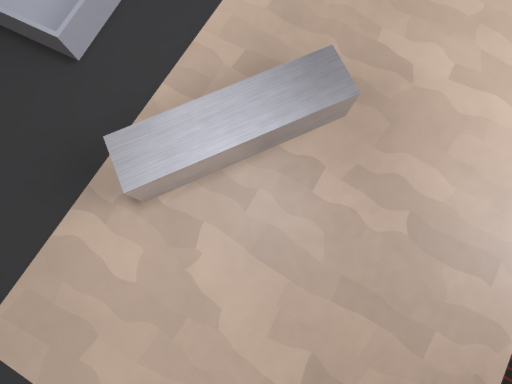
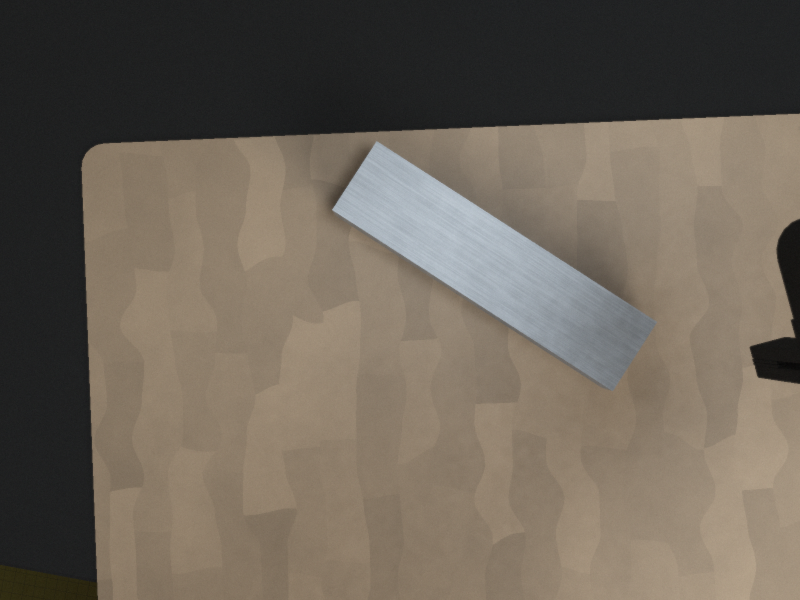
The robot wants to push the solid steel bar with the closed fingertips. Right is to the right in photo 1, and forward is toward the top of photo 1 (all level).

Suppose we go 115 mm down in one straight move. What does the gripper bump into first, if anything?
Nothing
